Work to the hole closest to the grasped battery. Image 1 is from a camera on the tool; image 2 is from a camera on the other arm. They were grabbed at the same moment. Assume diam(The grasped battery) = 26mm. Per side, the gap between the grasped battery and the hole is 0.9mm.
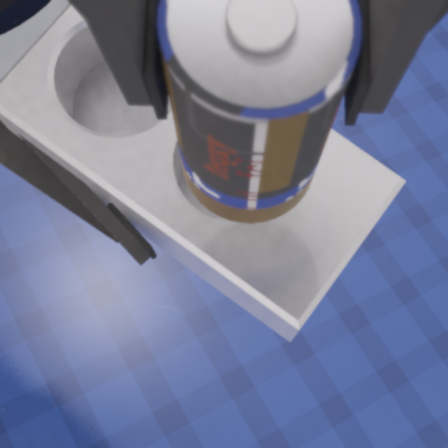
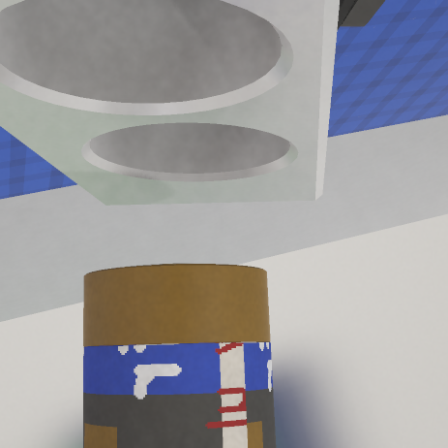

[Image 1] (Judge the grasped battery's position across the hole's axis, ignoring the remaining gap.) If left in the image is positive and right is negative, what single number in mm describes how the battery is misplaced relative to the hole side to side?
-2.6 mm
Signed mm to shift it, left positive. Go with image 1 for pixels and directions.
2.6 mm
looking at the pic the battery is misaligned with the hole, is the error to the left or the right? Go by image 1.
to the right
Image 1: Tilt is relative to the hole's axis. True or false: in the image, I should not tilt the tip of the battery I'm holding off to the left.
True
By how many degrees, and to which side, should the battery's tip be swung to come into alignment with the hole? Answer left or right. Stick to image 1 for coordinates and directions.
2 degrees, right
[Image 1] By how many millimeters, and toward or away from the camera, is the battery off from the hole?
5.6 mm toward the camera.
